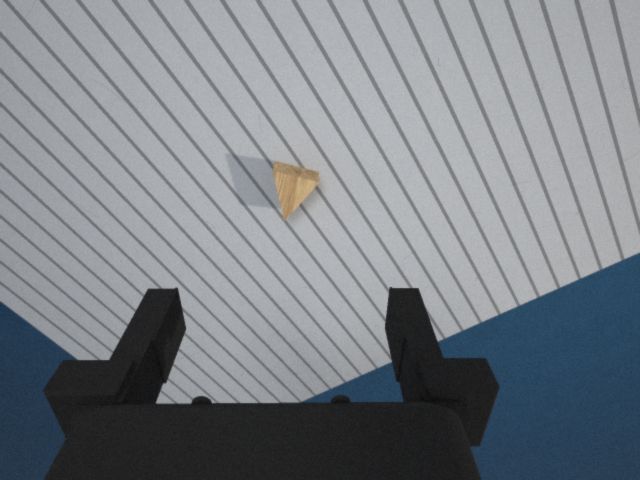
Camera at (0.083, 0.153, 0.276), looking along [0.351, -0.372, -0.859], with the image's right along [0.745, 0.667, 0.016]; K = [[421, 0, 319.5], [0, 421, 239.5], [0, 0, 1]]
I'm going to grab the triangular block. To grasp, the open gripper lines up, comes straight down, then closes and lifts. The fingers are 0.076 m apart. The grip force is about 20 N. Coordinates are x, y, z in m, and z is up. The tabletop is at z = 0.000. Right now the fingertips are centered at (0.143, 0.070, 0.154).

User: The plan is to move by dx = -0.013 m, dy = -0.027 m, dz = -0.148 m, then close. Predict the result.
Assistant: A finger hits the triangular block on the way in.

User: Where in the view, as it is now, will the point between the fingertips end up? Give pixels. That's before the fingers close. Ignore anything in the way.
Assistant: (258, 181)

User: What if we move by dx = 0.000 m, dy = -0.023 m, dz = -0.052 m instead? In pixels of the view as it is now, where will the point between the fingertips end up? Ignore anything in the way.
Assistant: (262, 266)

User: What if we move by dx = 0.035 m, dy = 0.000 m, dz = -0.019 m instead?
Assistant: (349, 321)

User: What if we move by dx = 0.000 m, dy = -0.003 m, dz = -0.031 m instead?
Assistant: (284, 265)

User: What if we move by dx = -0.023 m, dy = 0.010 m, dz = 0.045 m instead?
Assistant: (230, 352)
